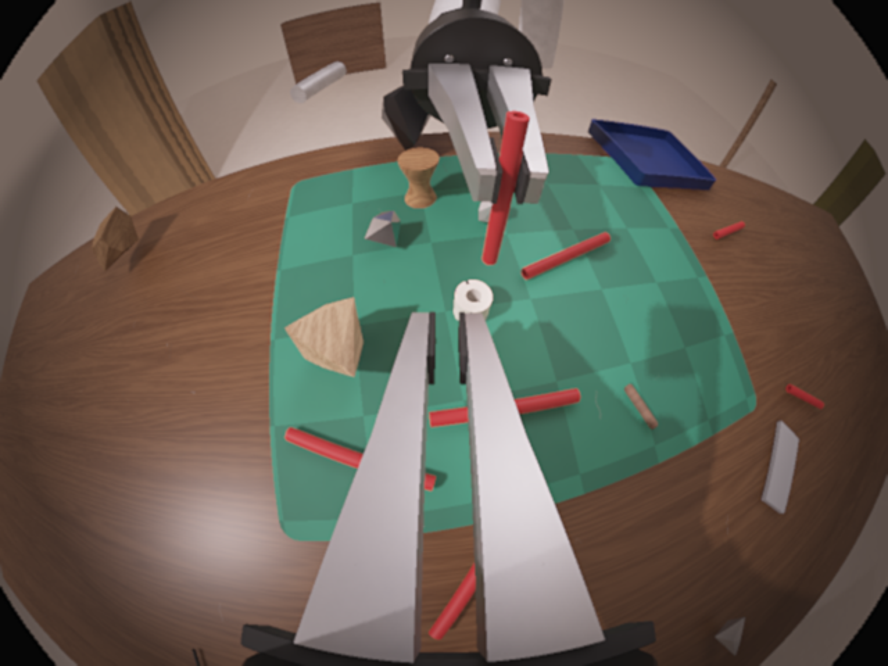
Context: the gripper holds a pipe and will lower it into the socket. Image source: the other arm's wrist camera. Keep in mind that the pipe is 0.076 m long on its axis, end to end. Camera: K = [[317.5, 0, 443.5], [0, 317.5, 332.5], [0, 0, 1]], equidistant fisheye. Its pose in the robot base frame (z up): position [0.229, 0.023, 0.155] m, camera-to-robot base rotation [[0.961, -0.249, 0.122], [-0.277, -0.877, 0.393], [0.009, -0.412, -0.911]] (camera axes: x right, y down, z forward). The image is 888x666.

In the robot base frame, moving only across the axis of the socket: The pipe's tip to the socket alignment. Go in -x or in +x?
-x

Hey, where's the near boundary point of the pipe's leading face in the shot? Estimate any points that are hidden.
(488, 265)

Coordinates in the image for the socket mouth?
(473, 295)

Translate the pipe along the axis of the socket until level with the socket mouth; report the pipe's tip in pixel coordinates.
(485, 278)

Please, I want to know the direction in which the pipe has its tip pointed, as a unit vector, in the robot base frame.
[0.00, 0.00, -1.00]

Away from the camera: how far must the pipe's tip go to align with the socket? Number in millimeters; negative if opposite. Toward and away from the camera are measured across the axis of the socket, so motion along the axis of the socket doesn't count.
-11.6

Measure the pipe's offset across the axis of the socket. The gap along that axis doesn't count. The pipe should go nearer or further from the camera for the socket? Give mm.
Nearer, 11.6 mm.

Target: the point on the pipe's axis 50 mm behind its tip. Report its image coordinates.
(506, 177)

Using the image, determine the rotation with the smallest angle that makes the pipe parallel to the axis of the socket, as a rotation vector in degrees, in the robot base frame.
[0, 0, 0]

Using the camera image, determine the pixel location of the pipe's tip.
(489, 259)
